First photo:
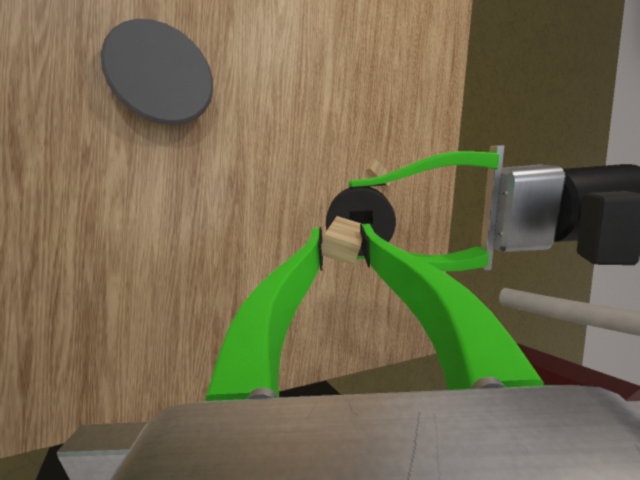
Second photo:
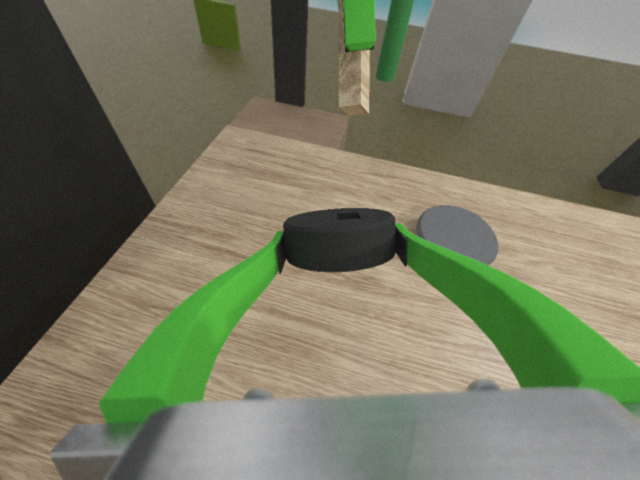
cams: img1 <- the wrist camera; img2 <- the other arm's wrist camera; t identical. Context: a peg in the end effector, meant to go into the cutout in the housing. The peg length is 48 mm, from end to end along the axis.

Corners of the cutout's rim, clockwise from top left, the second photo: (336, 213), (357, 212), (361, 218), (338, 219)
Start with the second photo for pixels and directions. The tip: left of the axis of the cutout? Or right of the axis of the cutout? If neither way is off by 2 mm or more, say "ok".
Right
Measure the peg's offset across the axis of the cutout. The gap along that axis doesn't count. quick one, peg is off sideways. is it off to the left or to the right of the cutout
to the right
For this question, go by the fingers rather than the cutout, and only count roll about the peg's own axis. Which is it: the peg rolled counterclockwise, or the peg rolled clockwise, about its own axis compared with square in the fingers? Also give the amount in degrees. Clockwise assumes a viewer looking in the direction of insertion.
Clockwise, 20°
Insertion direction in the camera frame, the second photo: [0.07, 0.97, 0.25]
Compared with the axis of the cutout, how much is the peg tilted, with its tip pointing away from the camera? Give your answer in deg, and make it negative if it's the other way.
-4
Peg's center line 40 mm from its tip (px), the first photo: (341, 245)
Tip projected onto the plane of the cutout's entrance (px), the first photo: (348, 210)
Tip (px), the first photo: (348, 228)
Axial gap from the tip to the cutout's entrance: 53.5 mm
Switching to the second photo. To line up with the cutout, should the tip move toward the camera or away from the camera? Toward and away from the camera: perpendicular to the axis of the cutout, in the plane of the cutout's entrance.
Toward
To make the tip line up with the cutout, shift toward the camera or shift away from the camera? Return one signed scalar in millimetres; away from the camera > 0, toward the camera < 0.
-10.3
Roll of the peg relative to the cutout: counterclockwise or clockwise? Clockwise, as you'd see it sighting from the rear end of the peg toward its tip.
Clockwise
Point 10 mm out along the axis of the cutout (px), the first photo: (361, 220)
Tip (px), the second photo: (354, 110)
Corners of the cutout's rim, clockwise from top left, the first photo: (349, 211), (372, 210), (372, 223), (349, 225)
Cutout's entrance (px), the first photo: (361, 217)
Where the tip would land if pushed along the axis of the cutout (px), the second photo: (358, 212)
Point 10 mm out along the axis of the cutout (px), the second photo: (347, 197)
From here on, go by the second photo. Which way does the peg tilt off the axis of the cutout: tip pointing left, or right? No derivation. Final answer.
Left
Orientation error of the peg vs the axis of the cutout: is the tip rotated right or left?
Left
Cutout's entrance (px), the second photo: (348, 215)
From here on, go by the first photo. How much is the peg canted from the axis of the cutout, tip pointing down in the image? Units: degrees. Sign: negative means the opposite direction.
2
